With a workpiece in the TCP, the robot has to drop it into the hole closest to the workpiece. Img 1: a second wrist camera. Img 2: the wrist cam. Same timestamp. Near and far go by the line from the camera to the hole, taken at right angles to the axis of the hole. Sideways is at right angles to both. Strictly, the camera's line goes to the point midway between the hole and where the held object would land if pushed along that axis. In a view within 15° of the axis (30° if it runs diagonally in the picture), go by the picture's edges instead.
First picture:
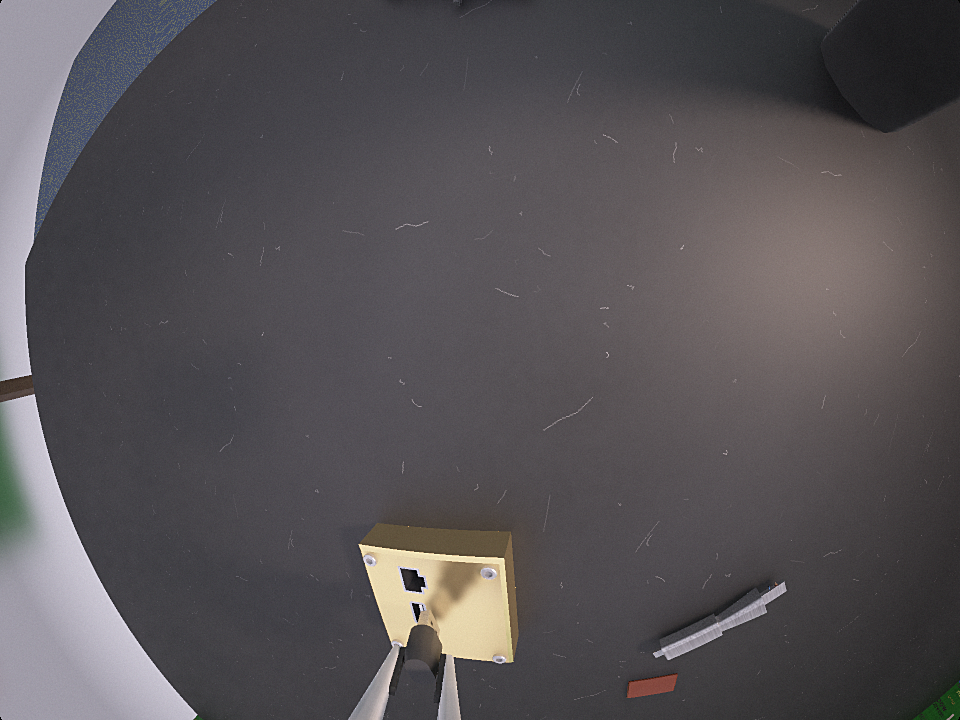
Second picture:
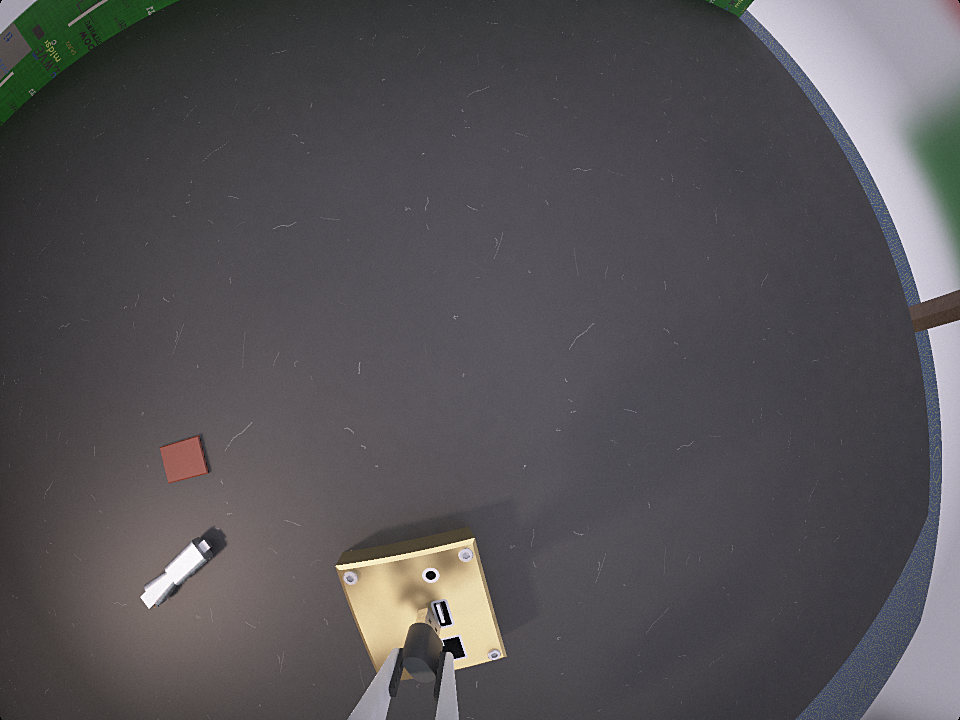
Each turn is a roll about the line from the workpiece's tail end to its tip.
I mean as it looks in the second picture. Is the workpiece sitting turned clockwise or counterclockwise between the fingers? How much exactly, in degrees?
counterclockwise, 25 degrees

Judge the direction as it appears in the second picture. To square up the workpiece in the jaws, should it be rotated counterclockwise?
no
